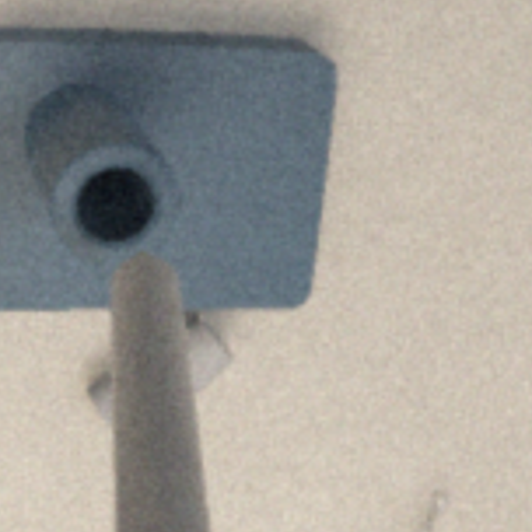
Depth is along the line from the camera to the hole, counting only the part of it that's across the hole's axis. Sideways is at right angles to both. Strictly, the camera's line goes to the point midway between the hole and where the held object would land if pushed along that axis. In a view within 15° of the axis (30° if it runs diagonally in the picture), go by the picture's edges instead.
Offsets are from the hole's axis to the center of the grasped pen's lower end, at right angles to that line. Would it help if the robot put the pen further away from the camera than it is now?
No
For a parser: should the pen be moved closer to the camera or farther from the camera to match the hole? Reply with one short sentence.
It should be moved closer to the camera.
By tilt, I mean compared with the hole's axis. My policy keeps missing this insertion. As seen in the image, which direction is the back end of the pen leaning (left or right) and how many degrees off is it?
Left, 9 degrees
